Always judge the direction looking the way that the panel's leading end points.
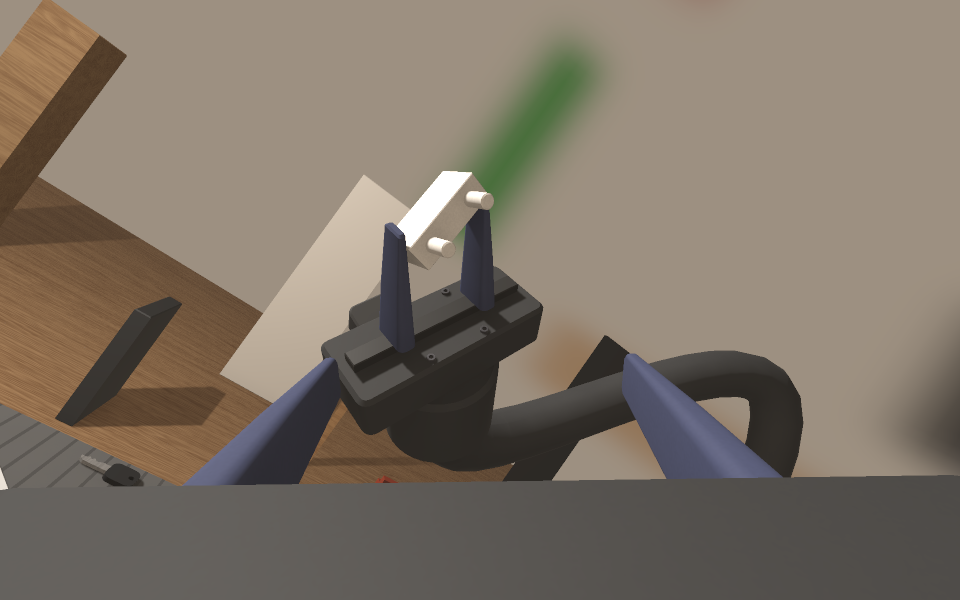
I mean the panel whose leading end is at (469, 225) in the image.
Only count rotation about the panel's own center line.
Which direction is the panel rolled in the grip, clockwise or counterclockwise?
Clockwise

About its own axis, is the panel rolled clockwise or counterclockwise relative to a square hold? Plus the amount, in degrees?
Clockwise, 30 degrees
